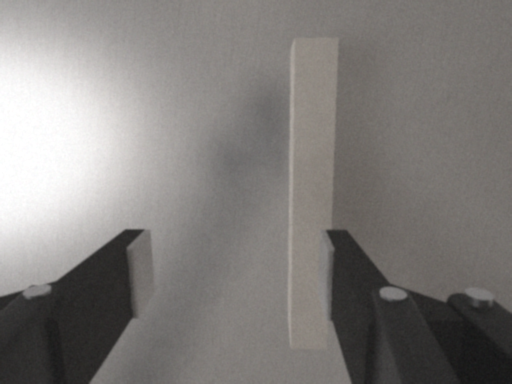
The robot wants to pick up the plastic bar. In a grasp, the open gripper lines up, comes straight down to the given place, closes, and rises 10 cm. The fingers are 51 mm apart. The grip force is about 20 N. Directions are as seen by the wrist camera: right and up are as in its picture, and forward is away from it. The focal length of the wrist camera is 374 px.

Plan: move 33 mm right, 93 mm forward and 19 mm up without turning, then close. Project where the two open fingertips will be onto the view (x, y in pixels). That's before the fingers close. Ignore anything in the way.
(258, 195) and (350, 195)

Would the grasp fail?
No

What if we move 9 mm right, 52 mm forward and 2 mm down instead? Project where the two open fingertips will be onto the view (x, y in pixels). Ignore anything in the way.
(204, 243) and (318, 243)

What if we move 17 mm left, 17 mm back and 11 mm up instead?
(71, 231) and (264, 232)
